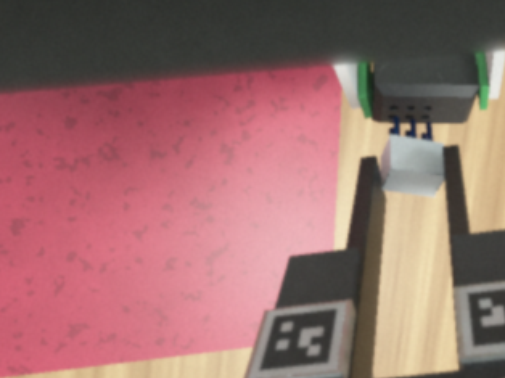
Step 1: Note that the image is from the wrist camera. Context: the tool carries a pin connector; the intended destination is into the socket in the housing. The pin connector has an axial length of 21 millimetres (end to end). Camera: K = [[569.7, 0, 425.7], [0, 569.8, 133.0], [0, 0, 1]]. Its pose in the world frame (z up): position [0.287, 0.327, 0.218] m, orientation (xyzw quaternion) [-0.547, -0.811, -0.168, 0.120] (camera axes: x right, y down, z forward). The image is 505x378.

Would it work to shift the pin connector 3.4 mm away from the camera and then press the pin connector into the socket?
Not yet. That move goes the wrong way. Swing the pin connector's back end 10 degrees away from the camera, pivoting on its tip. Turn it 12 degrees counterclockwise, as seen from its back end. Move the pin connector 3.4 mm toward the camera. Then guide it straight in.
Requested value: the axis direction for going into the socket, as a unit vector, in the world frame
[-0.78, -0.16, -0.60]
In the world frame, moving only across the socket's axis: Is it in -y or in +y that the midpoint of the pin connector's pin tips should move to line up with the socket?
-y
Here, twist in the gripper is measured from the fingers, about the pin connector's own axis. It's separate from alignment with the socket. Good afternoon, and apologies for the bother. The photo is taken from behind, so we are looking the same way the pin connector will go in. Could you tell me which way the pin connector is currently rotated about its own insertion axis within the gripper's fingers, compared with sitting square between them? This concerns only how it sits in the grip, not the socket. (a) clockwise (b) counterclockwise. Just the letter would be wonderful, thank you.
a
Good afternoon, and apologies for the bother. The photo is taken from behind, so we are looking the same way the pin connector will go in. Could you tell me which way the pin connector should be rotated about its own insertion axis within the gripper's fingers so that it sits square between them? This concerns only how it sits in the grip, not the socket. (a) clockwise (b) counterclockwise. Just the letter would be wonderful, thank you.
b
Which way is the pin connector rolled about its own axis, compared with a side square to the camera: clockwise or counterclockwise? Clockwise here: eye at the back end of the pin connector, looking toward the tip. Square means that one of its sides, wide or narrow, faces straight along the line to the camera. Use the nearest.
Clockwise
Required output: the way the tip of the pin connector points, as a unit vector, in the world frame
[-0.69, -0.06, -0.72]
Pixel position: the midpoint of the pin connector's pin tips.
[410, 126]
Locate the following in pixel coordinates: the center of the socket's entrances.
[409, 113]
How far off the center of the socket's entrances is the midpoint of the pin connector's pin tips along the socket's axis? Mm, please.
2.7 mm
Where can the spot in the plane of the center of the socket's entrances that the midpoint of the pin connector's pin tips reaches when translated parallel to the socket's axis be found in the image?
[409, 119]
